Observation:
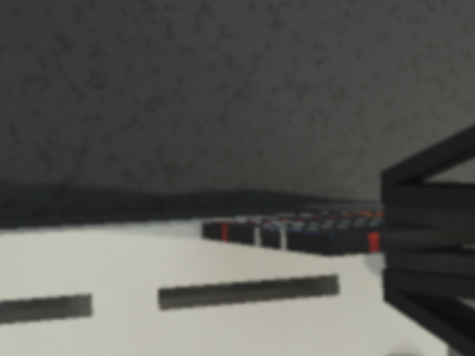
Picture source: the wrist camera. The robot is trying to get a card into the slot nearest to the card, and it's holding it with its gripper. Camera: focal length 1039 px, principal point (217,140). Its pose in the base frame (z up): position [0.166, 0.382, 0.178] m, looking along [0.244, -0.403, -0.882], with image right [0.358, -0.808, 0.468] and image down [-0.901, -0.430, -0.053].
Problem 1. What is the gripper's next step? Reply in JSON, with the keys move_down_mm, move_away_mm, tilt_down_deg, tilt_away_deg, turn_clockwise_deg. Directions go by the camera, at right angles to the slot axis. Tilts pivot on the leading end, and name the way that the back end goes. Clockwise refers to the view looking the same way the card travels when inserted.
{"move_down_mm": 8.8, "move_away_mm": -4.0, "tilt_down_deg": -1, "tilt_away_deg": 0, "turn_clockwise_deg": 1}
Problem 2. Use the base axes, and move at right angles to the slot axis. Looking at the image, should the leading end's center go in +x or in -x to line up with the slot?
-x
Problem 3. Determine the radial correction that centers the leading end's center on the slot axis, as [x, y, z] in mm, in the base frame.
[-9.6, 1.3, -0.4]
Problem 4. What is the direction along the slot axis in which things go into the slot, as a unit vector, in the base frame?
[0.04, -0.07, -1.00]
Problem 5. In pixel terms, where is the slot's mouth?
(252,291)
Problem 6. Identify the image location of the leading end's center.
(289,224)
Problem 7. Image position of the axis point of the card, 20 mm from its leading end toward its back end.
(373,231)
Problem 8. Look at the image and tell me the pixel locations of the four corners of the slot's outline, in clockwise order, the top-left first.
(157,288), (338,273), (339,295), (158,311)
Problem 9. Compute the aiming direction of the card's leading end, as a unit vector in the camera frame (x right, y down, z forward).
[-0.39, 0.04, 0.92]
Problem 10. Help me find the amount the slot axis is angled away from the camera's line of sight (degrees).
26
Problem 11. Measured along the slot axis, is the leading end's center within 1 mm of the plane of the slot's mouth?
yes
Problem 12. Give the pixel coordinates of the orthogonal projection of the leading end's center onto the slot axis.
(253,291)
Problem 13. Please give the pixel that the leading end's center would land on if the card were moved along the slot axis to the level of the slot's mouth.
(288,224)
